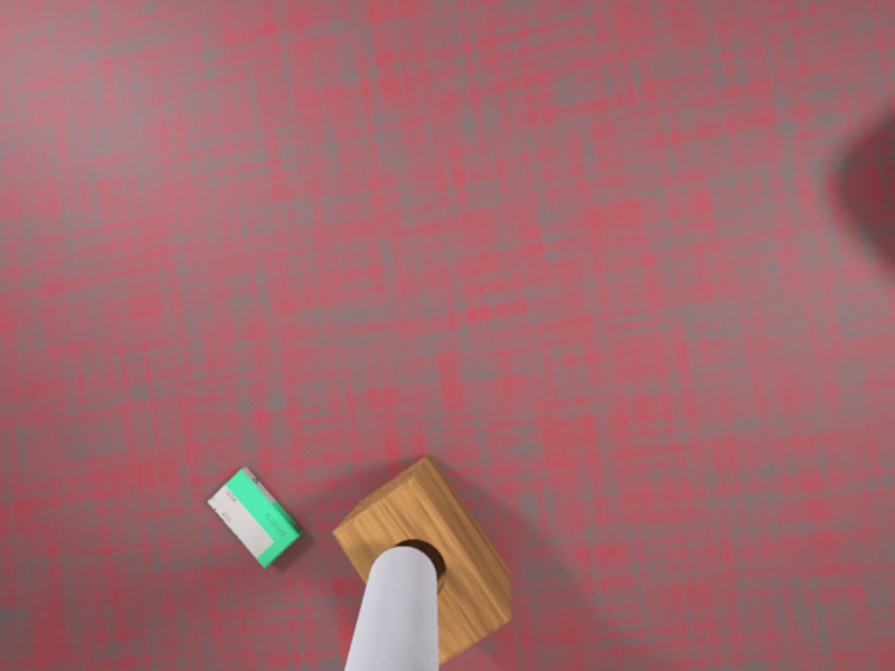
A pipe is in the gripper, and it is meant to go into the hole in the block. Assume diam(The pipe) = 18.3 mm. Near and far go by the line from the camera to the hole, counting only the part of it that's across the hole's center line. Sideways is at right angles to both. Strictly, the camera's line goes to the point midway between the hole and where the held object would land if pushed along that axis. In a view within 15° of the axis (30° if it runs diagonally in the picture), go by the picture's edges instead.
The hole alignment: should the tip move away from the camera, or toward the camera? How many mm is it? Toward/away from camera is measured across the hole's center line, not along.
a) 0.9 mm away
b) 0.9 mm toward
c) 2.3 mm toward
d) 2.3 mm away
a
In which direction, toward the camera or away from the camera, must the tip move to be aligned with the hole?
Away
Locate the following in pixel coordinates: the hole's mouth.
[414, 571]
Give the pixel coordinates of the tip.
[402, 580]
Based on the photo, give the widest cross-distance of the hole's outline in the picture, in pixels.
66 px
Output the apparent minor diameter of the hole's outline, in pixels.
62 px
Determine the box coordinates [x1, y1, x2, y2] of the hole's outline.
[383, 538, 446, 603]
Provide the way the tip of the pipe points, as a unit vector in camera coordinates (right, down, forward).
[-0.01, 0.01, 1.00]
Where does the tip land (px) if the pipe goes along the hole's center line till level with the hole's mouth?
[409, 565]
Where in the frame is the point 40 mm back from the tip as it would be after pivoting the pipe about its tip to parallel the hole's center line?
[367, 662]
